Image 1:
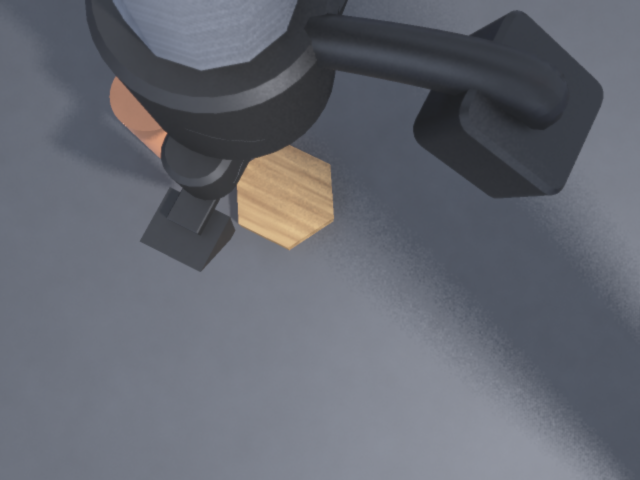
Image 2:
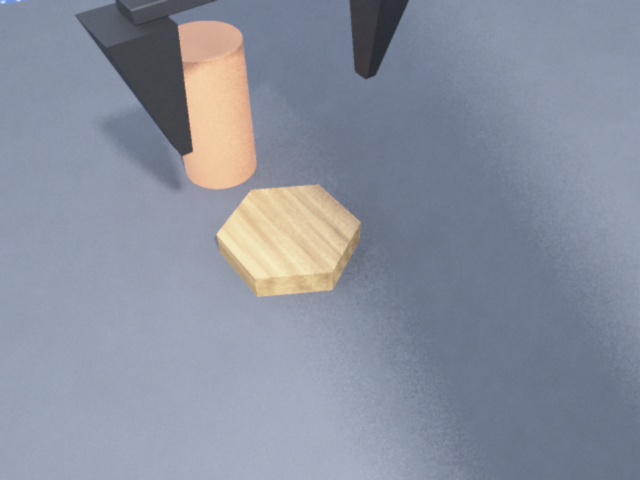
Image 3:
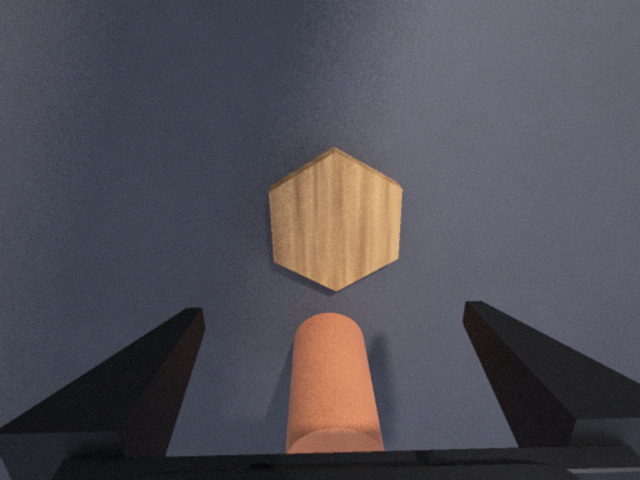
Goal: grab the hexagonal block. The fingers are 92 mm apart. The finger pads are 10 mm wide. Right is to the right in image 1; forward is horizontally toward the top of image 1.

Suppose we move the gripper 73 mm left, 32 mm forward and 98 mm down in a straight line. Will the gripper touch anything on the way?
Yes.
